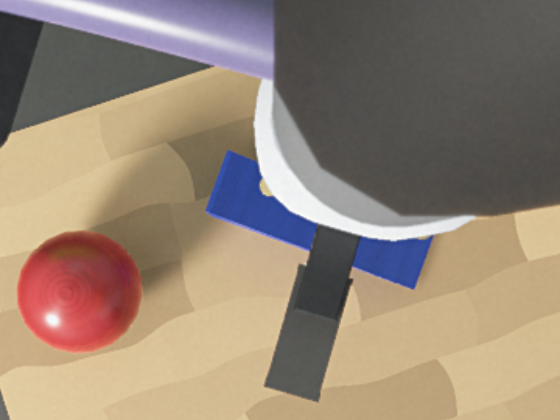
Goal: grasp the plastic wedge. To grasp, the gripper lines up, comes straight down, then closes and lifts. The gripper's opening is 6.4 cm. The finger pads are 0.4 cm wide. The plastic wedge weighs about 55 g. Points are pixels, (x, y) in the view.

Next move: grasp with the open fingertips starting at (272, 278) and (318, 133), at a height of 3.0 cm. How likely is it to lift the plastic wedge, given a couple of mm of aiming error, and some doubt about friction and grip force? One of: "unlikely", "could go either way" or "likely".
could go either way
